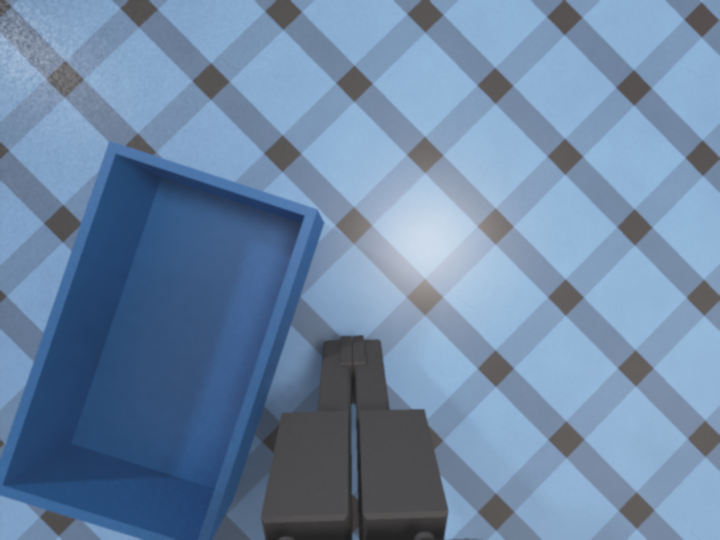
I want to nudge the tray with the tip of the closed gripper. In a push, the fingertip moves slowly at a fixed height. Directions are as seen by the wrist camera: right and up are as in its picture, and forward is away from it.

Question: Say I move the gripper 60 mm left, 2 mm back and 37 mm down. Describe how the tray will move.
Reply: It slides, and turns clockwise by about 20° (seen from above).

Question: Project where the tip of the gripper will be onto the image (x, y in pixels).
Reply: [226, 434]

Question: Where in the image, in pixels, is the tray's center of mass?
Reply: [184, 337]
